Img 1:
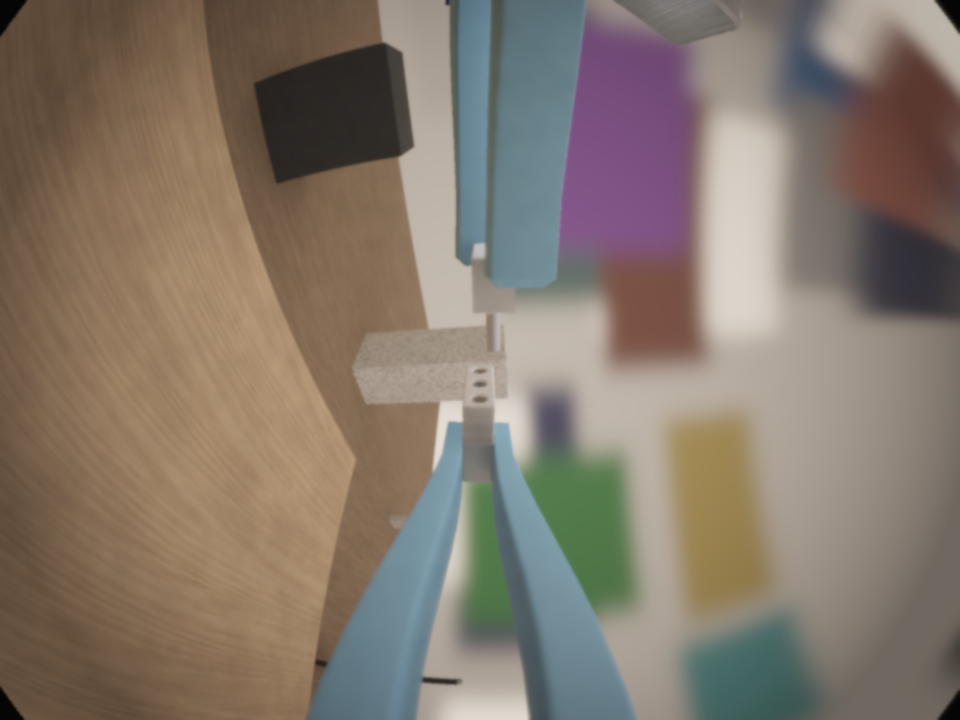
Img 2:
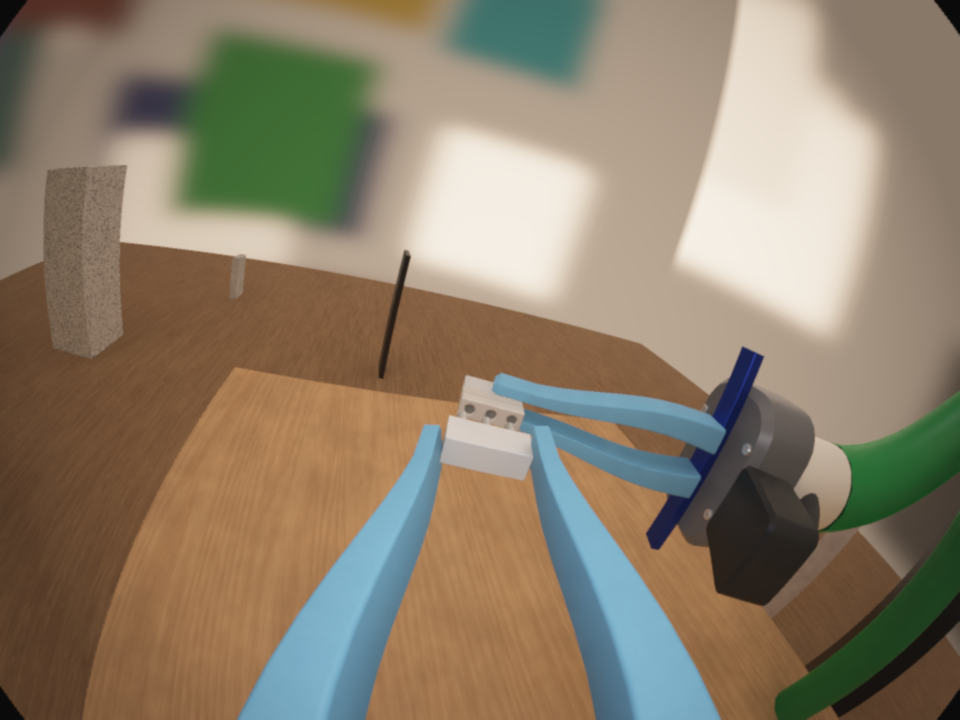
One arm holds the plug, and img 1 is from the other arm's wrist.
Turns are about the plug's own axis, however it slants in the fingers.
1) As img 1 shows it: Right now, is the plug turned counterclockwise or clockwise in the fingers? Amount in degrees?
15° clockwise
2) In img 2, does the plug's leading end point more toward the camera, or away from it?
Away
